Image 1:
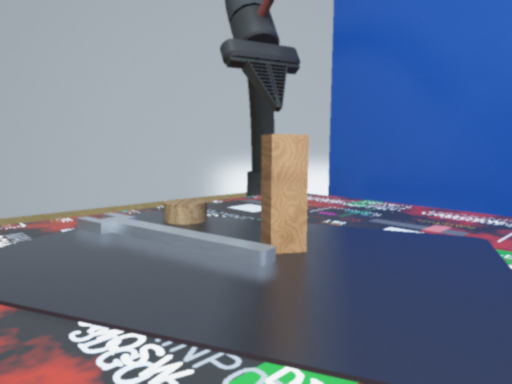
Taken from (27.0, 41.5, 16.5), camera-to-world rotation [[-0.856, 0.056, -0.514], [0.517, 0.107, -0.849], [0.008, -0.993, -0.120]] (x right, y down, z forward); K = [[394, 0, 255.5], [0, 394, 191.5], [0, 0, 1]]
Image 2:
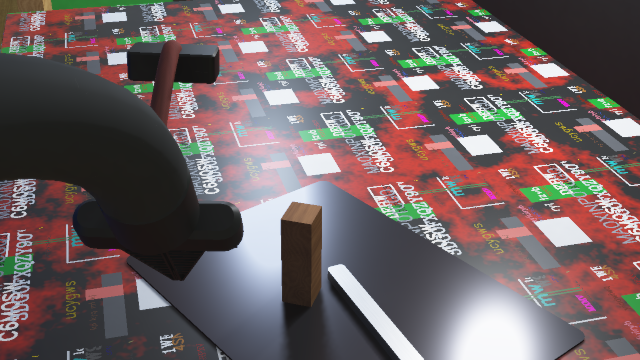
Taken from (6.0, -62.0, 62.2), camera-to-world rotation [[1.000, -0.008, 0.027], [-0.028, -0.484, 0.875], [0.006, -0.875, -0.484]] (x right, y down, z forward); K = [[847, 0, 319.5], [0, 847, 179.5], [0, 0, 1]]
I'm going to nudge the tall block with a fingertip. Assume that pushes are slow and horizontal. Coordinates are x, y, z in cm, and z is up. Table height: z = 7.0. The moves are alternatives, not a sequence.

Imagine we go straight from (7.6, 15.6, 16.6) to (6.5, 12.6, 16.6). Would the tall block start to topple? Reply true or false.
true

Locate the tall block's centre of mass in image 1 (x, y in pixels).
(283, 192)

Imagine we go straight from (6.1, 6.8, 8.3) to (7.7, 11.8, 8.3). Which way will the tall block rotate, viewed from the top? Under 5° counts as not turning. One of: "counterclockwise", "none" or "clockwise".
counterclockwise

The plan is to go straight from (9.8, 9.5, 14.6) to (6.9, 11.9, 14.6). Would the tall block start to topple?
Yes
